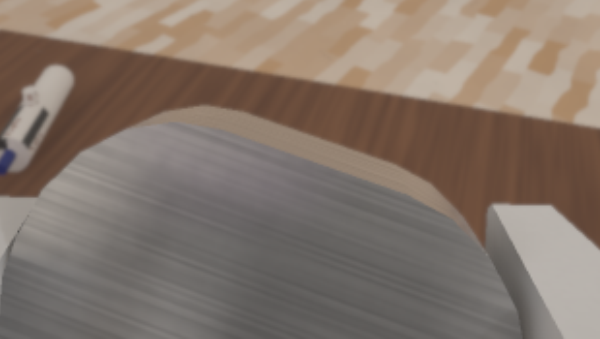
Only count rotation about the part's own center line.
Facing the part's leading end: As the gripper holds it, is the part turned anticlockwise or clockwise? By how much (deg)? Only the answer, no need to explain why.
16.7° anticlockwise
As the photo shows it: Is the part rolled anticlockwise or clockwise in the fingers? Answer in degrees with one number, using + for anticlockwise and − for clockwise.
-16.7
